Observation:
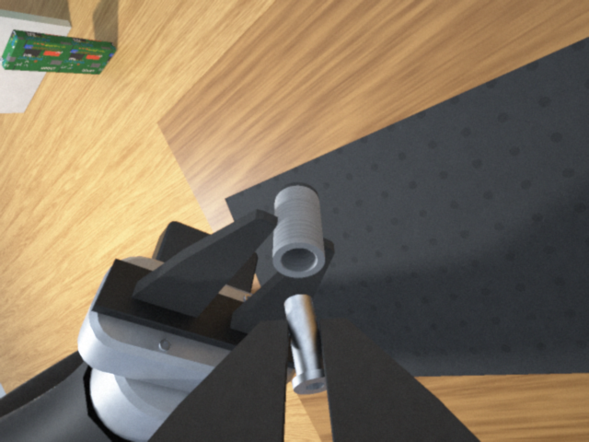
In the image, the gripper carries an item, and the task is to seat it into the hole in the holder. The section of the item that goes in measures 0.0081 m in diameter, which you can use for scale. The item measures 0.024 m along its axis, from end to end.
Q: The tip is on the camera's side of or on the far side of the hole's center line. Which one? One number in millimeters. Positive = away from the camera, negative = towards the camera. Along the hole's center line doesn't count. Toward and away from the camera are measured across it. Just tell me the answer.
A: +3.7

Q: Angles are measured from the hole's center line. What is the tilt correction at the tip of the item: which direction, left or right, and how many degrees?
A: Right, 9°

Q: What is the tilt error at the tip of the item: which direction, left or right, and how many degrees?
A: Left, 9°

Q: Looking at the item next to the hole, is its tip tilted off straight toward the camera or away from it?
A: Its tip is tilted off toward the camera.

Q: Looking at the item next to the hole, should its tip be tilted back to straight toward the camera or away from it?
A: Its tip should be tilted back away from the camera.

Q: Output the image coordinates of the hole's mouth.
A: [298, 260]

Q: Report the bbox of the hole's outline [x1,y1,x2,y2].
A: [281, 248, 316, 272]

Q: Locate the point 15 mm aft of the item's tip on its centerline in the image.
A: [308, 351]

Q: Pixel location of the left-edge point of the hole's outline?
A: [281, 261]

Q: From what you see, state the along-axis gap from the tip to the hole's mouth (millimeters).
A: 12.6

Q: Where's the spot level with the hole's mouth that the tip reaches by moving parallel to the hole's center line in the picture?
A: [297, 268]

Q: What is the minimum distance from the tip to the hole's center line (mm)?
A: 3.7
